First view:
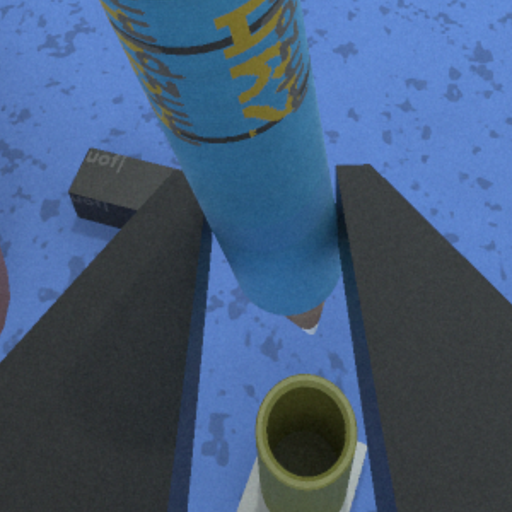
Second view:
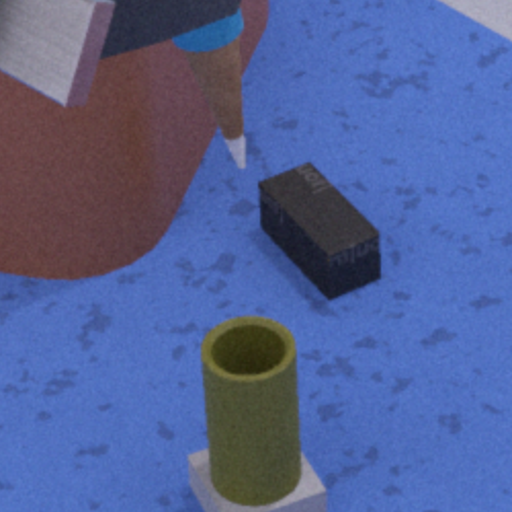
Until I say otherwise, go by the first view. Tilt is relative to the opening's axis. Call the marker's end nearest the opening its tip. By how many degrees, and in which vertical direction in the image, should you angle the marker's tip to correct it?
6° down

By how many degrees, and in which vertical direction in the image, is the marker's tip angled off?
6° up

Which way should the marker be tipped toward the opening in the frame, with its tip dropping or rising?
dropping

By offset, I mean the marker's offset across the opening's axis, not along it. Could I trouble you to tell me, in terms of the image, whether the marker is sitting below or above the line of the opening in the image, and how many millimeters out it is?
Above, 1.3 mm

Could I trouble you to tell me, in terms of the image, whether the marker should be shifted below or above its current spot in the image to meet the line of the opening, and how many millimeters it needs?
Below, 1.3 mm

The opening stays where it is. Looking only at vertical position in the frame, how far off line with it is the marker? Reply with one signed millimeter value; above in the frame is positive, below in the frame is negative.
+1.3 mm

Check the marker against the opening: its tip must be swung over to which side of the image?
Left

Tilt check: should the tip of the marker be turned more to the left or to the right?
left
